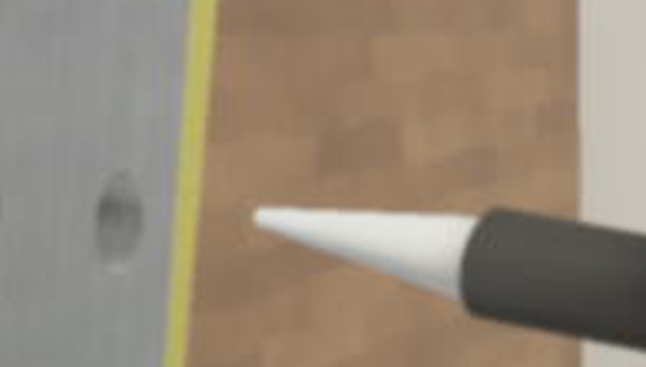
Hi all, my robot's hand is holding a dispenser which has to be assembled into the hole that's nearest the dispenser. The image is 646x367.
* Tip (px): (260, 217)
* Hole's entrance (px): (120, 222)
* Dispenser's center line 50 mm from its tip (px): (606, 285)
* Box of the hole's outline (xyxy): [95, 172, 143, 273]
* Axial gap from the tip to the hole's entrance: 17.5 mm
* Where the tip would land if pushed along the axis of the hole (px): (128, 210)

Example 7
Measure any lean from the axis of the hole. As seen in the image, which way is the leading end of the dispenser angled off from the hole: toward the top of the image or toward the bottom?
top

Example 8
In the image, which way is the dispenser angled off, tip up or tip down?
Tip up

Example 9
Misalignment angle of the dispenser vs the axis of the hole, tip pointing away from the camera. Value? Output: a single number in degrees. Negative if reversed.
13.9

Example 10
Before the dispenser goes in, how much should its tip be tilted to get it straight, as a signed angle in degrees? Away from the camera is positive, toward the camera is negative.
-13.9°

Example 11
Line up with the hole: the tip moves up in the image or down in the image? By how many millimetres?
Down, 1.7 mm
